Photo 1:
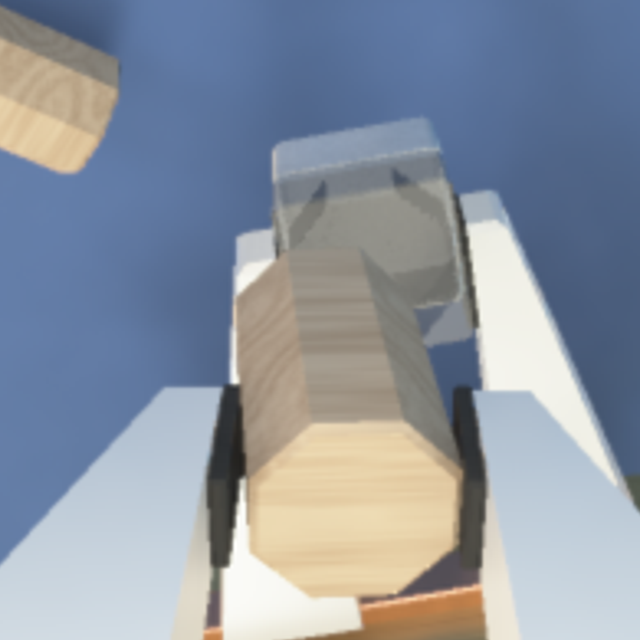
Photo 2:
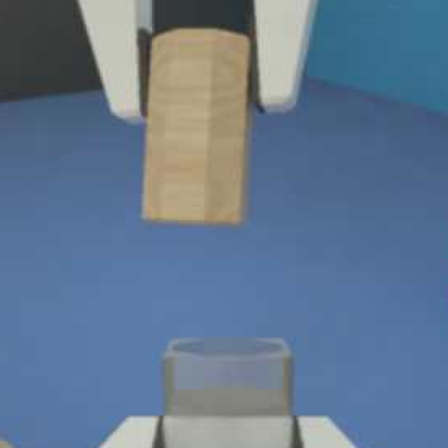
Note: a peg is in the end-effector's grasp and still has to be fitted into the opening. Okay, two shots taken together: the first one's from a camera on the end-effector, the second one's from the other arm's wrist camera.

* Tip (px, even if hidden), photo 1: (321, 323)
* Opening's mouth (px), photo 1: (375, 275)
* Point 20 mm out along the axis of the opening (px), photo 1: (384, 338)
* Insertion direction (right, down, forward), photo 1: [-0.05, -0.39, 0.92]
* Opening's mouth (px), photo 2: (228, 346)
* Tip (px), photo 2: (194, 223)
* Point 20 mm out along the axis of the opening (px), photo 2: (228, 253)
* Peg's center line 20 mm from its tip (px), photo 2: (199, 133)
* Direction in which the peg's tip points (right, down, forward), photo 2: [-0.05, 0.98, 0.20]
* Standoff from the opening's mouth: 26.4 mm
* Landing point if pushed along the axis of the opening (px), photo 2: (195, 342)
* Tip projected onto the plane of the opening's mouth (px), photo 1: (316, 241)
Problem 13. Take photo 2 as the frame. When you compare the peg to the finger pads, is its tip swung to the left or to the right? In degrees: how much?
6 deg left
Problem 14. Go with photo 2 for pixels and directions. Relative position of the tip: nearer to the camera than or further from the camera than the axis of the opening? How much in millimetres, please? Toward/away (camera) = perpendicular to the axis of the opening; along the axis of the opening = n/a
7.0 mm further
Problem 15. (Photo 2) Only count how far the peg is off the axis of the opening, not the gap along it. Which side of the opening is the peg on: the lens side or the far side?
the far side
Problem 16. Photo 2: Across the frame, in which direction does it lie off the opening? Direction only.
left
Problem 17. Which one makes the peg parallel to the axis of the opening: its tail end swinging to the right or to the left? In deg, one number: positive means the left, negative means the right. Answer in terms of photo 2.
3
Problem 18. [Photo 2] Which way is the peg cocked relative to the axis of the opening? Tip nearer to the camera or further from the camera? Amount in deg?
2 deg further
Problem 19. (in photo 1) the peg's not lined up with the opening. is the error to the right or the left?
to the left
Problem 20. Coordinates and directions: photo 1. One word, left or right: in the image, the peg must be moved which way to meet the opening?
right
